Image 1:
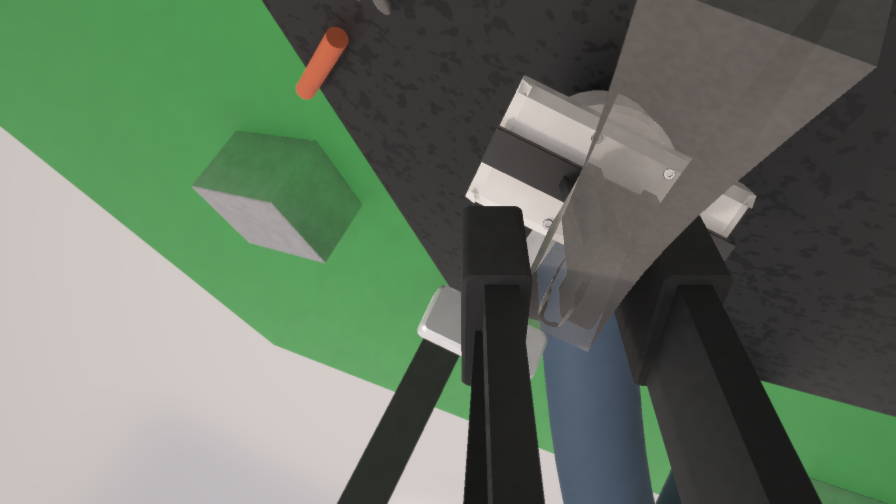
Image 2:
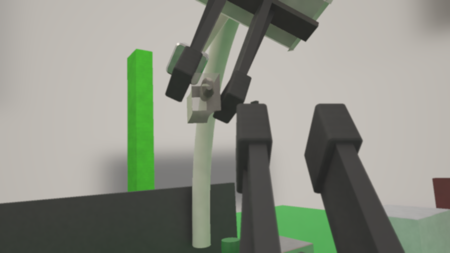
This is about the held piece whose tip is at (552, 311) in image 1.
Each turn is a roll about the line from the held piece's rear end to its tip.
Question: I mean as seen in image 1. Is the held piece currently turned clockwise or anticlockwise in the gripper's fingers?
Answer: clockwise

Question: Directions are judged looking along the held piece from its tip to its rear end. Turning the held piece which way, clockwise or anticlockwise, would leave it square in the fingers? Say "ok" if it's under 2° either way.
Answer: clockwise
